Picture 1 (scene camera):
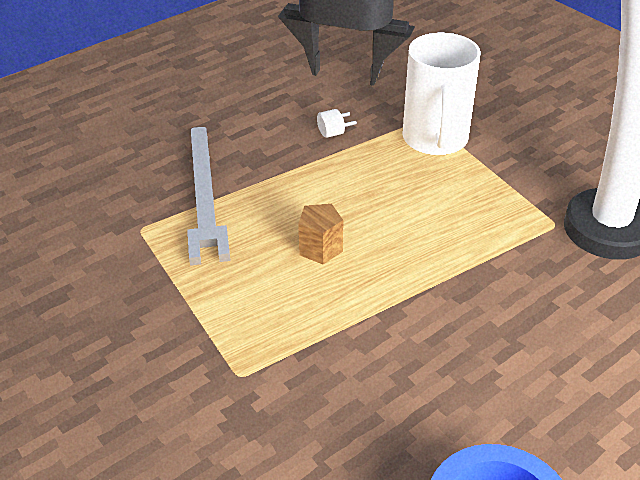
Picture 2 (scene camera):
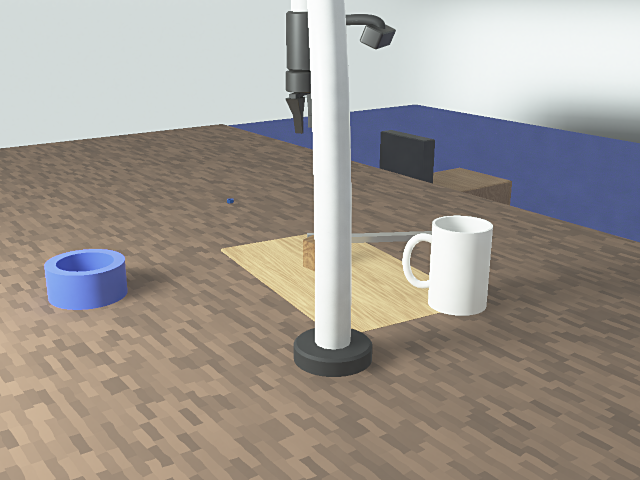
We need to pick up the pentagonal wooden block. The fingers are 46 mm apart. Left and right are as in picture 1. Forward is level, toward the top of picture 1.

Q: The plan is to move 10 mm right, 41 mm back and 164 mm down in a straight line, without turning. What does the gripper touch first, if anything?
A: Nothing
